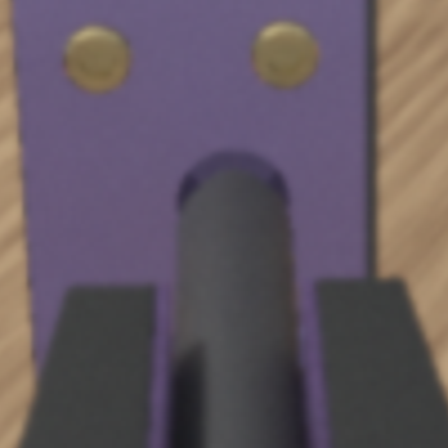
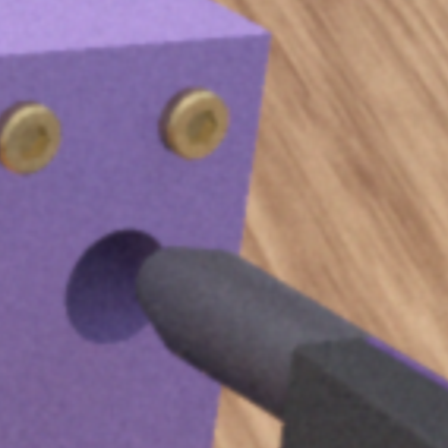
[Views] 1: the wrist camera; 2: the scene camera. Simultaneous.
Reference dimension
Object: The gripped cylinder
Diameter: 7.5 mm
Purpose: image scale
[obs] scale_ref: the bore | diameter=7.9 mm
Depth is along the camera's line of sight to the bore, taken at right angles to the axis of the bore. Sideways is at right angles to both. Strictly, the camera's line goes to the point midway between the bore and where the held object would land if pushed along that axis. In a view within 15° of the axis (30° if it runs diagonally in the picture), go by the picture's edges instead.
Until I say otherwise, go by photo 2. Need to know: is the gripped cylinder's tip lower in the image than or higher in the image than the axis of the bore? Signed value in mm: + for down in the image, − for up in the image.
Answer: -2.0

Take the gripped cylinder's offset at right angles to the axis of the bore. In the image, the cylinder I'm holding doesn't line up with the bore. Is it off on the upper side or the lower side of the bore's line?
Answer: upper

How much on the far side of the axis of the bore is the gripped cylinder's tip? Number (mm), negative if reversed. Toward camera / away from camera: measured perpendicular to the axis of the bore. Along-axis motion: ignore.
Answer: -1.1

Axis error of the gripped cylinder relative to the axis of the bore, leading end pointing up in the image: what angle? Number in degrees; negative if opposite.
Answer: 0

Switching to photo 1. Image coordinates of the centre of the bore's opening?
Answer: (233, 202)

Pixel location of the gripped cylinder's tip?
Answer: (234, 201)

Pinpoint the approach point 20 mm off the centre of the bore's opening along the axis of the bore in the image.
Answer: (236, 331)

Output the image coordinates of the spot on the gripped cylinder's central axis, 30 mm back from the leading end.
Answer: (239, 416)

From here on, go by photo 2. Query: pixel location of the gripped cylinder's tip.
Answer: (167, 281)

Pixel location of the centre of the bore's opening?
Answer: (117, 286)

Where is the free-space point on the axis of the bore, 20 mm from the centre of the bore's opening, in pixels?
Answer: (298, 398)

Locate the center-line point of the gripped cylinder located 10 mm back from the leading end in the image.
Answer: (257, 336)

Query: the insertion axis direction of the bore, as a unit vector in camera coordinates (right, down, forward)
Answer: [-0.40, -0.32, 0.86]

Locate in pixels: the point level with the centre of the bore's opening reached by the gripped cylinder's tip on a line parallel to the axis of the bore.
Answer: (122, 253)

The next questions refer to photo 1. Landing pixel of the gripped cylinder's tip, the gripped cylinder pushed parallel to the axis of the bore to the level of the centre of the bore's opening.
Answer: (233, 172)
